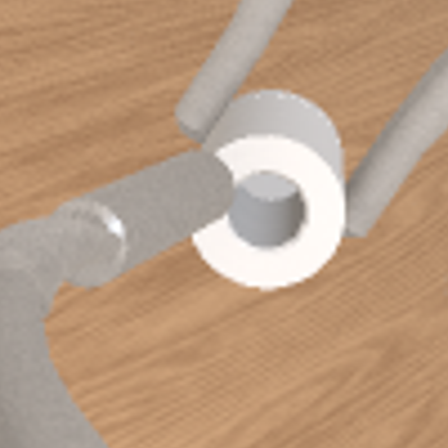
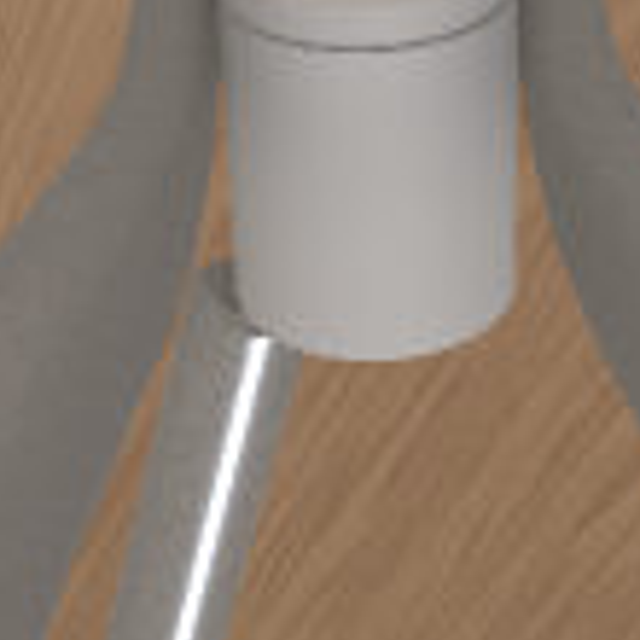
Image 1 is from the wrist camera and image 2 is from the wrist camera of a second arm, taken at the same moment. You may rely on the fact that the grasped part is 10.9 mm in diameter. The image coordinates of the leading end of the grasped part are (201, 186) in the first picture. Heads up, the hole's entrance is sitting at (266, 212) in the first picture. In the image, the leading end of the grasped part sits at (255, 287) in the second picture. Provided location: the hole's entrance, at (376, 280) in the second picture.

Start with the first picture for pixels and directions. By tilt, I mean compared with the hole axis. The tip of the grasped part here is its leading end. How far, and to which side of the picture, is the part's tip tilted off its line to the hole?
15° to the right

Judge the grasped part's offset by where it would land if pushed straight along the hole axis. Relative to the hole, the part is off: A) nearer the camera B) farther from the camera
A

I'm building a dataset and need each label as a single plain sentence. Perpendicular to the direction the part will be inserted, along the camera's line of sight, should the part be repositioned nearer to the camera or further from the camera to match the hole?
It should be repositioned further from the camera.

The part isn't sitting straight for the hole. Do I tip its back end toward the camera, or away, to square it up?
Away

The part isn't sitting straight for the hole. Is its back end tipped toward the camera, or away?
Toward
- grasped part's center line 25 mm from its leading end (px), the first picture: (143, 214)
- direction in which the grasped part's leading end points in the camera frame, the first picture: [0.44, -0.27, 0.86]
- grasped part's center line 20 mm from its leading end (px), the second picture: (209, 464)
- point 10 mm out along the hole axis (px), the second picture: (379, 378)
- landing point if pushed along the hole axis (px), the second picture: (254, 274)
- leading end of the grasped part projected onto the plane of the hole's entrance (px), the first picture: (201, 184)

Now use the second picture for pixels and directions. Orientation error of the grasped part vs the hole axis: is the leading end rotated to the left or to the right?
right
